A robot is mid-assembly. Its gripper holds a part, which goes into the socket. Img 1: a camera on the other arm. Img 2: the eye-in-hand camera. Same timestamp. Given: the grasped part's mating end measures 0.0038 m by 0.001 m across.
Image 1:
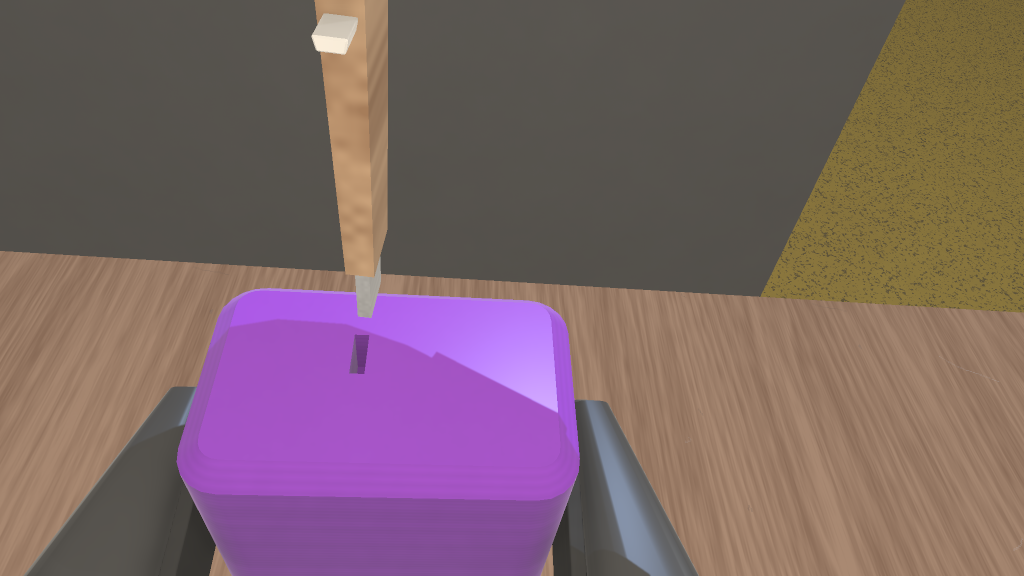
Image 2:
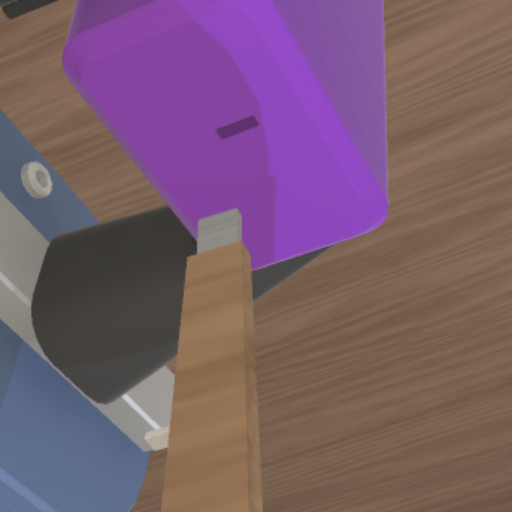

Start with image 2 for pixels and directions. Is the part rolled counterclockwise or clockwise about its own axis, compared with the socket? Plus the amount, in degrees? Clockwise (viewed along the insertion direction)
5 deg clockwise
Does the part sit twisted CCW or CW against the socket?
It sits twisted 5° CW.
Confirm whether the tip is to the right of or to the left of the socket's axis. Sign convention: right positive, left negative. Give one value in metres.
-0.001
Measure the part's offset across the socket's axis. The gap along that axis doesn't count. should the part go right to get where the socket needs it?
yes
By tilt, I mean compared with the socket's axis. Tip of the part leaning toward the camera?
No
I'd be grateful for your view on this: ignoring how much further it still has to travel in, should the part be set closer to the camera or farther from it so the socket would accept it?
closer
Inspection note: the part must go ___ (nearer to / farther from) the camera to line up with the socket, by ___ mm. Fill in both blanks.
Nearer to, 2 mm
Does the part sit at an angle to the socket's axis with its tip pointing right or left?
Left
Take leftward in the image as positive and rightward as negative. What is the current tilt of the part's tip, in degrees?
3°
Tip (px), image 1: [369, 299]
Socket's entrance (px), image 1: [359, 353]
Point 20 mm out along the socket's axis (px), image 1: [343, 178]
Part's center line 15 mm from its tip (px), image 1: [361, 131]
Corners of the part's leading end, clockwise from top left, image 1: [368, 280], [381, 282], [371, 319], [357, 317]
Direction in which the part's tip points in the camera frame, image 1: [-0.11, 0.70, 0.71]
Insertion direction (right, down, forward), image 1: [-0.11, 0.65, 0.75]
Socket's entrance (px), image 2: [237, 127]
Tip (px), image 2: [220, 217]
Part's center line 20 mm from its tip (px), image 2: [215, 389]
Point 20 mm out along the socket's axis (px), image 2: [221, 283]
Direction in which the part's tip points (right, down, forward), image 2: [-0.07, -0.79, 0.61]
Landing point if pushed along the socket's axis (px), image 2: [227, 145]
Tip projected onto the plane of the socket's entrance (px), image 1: [374, 372]
